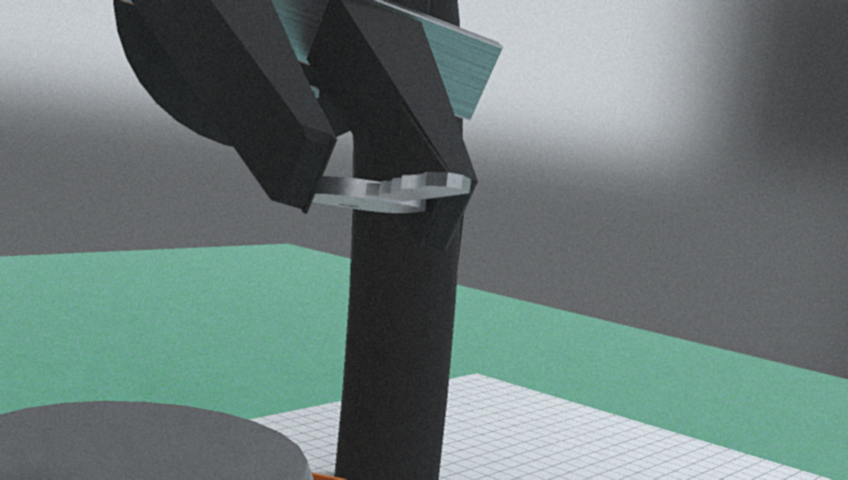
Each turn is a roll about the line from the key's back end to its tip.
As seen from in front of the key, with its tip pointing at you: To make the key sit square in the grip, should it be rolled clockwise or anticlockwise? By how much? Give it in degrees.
Clockwise, 8°
